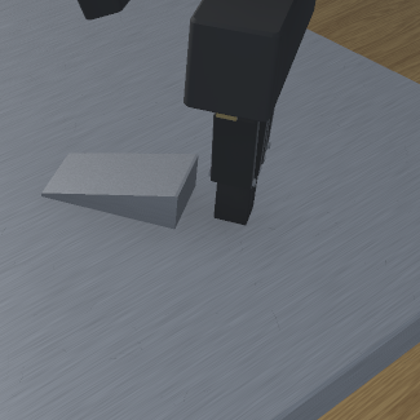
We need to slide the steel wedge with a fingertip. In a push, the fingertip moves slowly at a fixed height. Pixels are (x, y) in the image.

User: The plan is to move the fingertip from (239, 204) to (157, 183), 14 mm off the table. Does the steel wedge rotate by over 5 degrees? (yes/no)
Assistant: no
